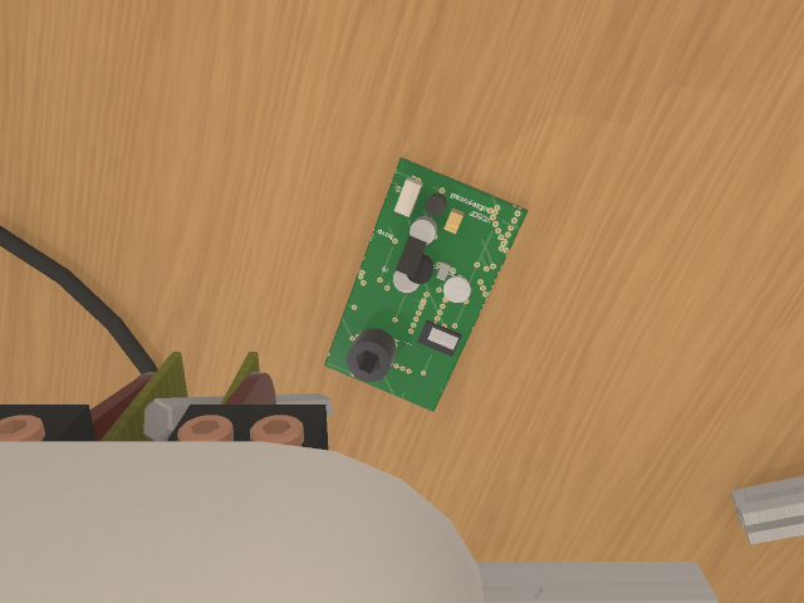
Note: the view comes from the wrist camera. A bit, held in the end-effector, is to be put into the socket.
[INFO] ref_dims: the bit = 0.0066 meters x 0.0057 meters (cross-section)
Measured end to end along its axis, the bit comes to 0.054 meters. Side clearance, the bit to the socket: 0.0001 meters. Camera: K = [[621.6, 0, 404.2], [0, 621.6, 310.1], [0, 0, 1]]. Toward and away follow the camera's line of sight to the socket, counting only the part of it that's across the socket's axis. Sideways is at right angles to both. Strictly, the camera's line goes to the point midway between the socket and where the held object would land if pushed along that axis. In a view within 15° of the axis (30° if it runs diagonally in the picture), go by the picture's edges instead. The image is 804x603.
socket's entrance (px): [368, 361]
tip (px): [321, 407]
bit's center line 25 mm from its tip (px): [261, 412]
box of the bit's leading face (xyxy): [310, 393, 333, 421]
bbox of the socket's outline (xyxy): [356, 350, 380, 373]
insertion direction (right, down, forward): [0.17, -0.36, 0.92]
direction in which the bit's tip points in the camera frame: [0.33, 0.11, 0.94]
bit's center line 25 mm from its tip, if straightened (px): [284, 472]
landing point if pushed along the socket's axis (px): [346, 364]

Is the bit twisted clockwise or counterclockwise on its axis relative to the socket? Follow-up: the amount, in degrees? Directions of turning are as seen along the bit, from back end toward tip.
3.5° counterclockwise

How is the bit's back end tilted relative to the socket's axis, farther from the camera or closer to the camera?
closer

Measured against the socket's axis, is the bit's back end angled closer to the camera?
yes

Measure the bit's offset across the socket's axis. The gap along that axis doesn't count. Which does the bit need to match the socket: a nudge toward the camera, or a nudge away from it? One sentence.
It needs a nudge toward the camera.

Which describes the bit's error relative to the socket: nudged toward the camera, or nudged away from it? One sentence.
It's nudged away from the camera.
